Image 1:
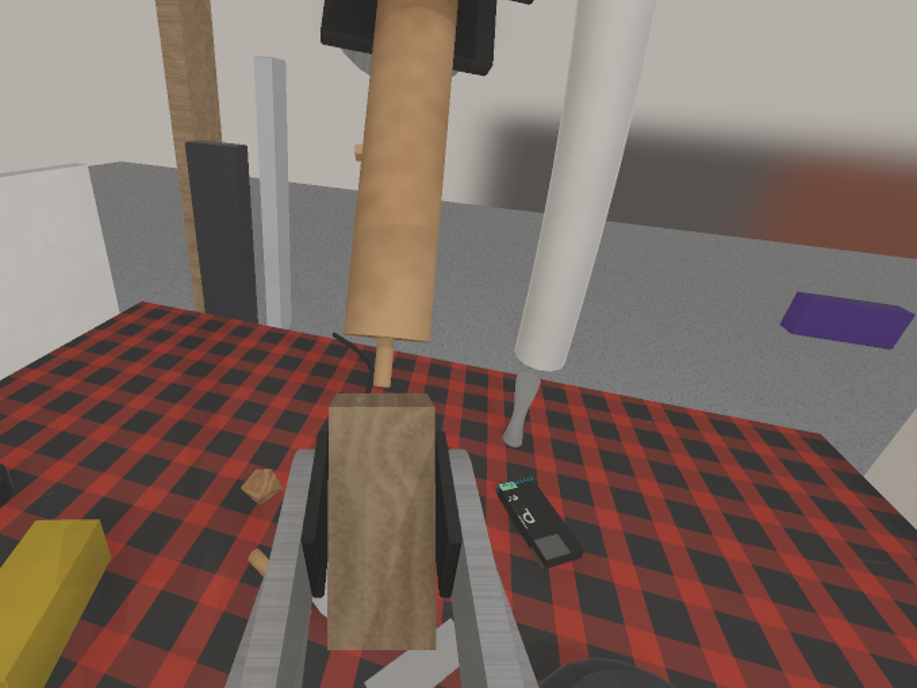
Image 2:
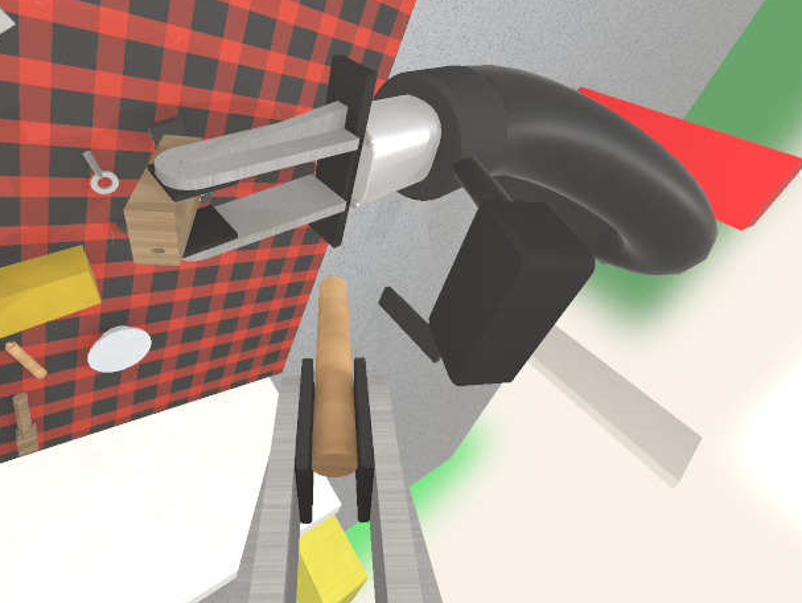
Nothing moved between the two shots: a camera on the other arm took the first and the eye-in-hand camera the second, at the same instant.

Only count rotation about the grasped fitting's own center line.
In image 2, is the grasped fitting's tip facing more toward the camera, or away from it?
away
